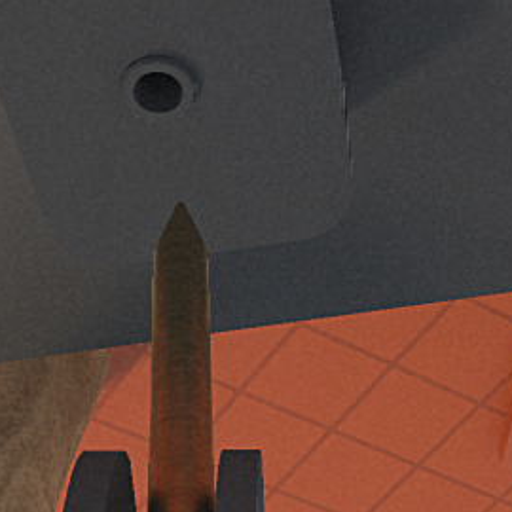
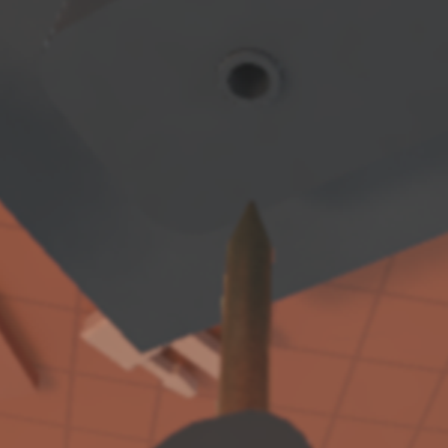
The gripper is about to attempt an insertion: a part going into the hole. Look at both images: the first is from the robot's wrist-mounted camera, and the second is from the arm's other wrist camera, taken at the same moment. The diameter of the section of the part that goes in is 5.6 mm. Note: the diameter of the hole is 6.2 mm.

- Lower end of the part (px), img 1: [180, 204]
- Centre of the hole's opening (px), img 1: [158, 92]
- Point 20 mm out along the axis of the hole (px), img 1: [146, 191]
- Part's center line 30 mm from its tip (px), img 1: [181, 408]
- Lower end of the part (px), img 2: [251, 203]
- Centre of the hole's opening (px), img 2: [248, 81]
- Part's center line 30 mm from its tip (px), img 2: [244, 389]
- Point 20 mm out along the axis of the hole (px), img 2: [238, 166]
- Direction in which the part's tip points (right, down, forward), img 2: [-0.05, -0.65, 0.76]
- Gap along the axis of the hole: 0.023 m
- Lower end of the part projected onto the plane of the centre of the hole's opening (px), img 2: [261, 102]
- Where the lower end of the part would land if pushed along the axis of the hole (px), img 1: [190, 89]
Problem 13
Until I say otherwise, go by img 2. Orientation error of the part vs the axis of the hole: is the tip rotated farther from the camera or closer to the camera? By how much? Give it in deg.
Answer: Closer, 3°
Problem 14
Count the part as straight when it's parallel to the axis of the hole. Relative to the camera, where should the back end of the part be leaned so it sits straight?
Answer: Toward the camera
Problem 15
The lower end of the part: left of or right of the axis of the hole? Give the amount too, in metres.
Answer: Right, 0.002 m
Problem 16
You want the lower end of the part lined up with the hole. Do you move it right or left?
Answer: Left
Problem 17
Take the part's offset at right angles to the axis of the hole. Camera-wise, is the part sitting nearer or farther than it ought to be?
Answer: farther
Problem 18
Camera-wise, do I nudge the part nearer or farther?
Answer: nearer
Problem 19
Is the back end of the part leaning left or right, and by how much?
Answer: Right, 2°
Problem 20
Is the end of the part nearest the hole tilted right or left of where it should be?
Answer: left
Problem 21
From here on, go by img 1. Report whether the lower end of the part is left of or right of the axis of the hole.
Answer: Right
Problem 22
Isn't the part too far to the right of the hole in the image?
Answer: Yes
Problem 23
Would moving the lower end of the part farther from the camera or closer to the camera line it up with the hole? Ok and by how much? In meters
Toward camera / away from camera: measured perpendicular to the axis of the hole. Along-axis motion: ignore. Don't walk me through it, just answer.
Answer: Farther, 0.001 m
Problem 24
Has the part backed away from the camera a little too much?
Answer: No
